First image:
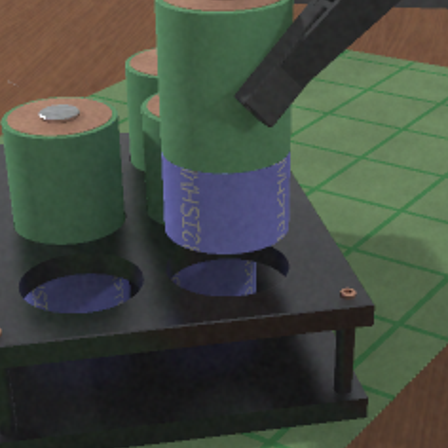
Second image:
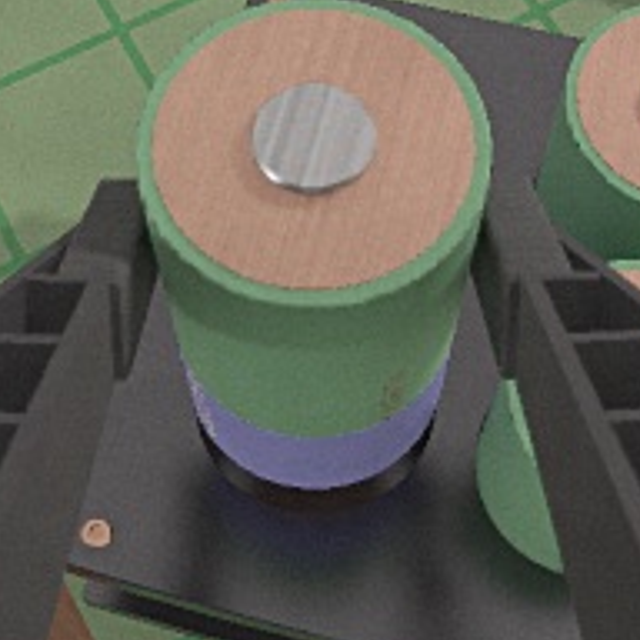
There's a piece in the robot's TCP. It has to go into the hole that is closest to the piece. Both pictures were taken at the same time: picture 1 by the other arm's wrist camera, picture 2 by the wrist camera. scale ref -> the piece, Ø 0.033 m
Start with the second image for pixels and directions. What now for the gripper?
It's lined up and straight, so guide it straight in.
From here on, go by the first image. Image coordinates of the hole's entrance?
(227, 266)
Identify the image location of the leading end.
(226, 226)
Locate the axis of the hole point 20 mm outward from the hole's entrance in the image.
(226, 198)
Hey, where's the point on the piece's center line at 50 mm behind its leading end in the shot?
(224, 39)
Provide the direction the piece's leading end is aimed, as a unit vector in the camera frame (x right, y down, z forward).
[0.03, 0.83, 0.55]
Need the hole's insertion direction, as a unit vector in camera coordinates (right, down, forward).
[0.03, 0.83, 0.55]
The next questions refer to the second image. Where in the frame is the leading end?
(315, 368)
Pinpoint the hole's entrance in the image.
(315, 397)
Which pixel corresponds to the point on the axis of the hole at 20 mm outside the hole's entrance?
(315, 347)
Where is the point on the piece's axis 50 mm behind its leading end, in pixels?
(313, 195)
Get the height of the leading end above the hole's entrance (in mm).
11.8 mm
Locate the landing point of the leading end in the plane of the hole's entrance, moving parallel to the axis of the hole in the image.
(315, 397)
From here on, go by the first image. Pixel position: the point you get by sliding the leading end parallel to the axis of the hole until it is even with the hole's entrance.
(227, 266)
